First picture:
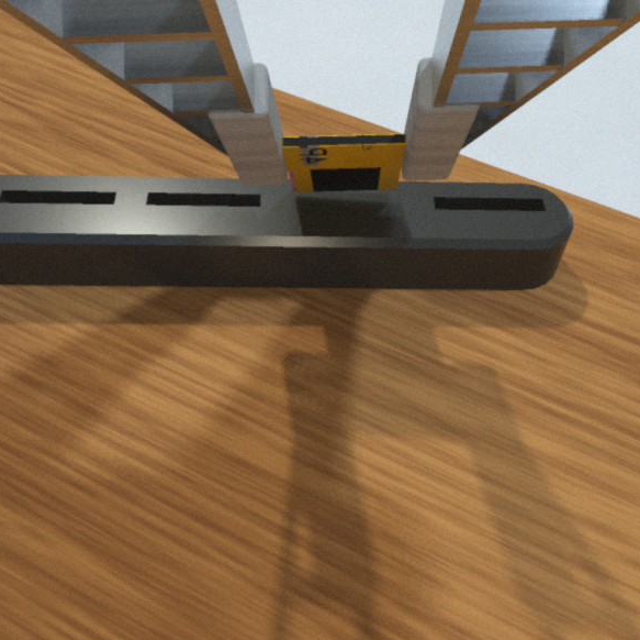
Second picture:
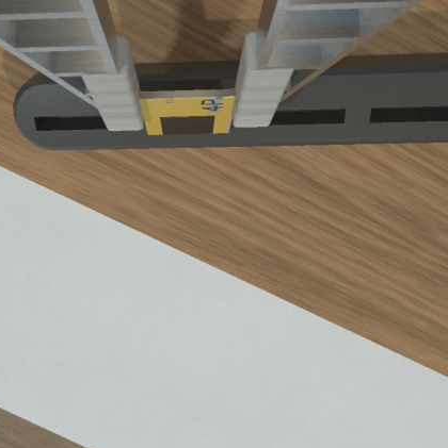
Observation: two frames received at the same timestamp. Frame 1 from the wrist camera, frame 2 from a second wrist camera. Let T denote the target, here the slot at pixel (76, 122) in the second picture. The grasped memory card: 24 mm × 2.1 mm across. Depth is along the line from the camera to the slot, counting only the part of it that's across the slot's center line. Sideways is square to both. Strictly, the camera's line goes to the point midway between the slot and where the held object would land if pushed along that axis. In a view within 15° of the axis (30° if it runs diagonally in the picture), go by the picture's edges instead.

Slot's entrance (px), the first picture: (489, 204)
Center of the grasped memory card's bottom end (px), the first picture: (344, 186)
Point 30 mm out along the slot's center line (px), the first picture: (520, 90)
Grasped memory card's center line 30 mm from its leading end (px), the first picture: (344, 143)
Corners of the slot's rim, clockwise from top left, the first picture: (433, 196), (542, 198), (546, 211), (435, 209)
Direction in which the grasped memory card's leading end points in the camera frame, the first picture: [0.03, 0.02, 1.00]
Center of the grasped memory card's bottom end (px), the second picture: (188, 130)
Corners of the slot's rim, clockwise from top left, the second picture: (33, 116), (118, 114), (119, 128), (36, 130)
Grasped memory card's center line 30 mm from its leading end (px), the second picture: (187, 97)
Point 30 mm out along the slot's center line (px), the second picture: (51, 159)
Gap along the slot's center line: 2 mm
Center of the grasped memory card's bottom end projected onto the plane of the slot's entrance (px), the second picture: (188, 128)
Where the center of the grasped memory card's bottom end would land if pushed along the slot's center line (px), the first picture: (344, 194)

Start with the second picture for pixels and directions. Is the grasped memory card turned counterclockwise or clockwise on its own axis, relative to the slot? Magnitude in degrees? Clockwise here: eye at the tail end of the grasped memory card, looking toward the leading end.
0 degrees

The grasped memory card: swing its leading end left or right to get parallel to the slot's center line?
Left

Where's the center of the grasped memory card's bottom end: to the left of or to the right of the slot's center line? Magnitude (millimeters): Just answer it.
Right, 31 mm

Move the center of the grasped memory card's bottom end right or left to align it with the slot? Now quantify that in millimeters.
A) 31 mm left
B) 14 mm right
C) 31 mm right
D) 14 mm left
A

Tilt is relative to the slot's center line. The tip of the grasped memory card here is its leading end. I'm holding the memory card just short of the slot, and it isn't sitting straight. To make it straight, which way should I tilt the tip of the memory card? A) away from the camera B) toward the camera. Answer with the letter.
B
